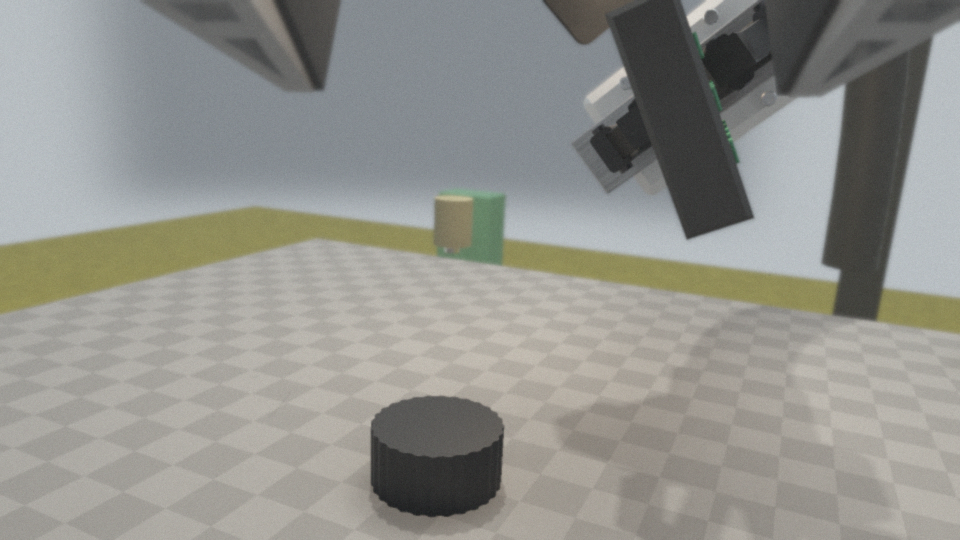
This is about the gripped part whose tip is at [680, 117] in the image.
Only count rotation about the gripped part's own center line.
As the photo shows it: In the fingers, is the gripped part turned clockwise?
yes
